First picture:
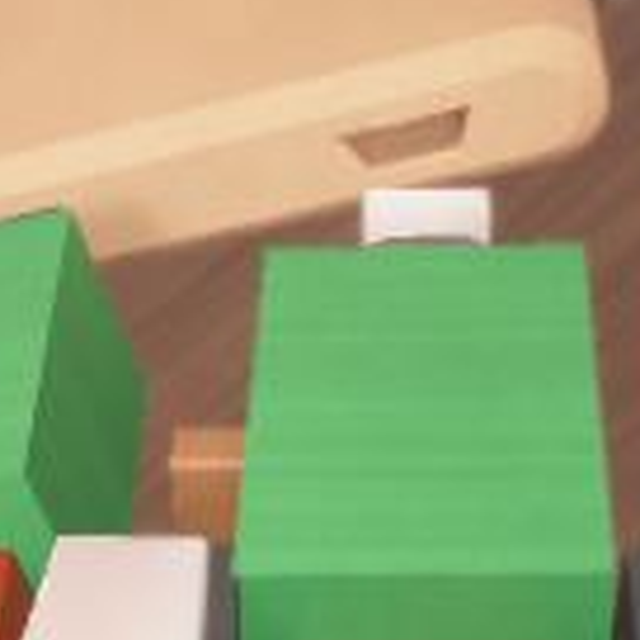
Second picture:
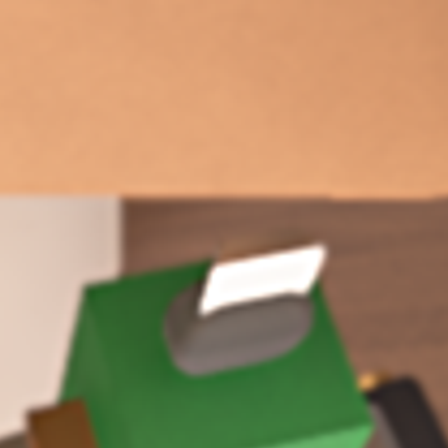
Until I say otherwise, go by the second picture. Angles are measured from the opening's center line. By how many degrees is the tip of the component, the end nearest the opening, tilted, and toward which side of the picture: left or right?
2° to the right

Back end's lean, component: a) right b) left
b

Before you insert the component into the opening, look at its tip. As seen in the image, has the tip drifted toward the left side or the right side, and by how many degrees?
The right side, 2 degrees

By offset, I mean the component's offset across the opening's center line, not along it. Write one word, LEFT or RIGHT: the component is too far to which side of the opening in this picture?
RIGHT

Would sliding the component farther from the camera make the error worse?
No
